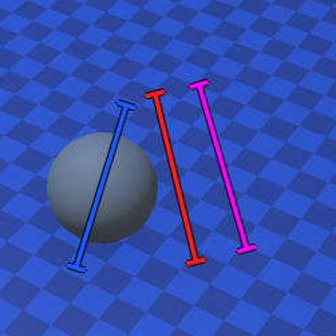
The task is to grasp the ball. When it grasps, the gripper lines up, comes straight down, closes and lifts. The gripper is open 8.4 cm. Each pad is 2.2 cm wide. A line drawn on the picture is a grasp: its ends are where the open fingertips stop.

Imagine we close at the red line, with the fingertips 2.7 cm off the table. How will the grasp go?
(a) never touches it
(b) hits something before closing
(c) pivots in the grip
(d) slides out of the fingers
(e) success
d
